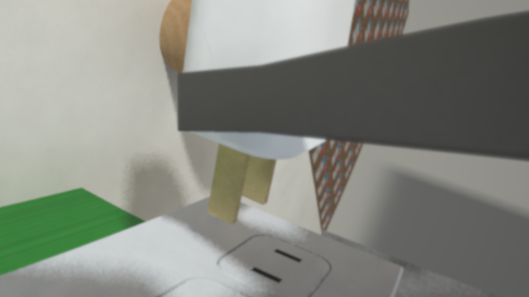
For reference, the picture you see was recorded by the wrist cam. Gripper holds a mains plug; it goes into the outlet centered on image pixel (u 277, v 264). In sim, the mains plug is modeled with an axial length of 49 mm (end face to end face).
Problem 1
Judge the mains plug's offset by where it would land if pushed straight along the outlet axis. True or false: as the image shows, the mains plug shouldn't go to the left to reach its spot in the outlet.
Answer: True

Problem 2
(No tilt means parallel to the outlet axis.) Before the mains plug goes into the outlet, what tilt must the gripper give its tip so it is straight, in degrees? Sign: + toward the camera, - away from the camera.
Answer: +6°

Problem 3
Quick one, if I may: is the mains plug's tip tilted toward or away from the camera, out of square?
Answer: Away

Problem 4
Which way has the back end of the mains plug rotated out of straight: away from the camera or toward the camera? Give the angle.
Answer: Toward the camera, 6°

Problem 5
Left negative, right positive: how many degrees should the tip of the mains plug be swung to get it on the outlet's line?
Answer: -2°

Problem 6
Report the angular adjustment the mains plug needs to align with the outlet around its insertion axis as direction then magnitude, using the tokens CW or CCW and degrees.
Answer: CCW 4

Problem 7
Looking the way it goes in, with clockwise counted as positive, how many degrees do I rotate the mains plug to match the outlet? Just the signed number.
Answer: -4
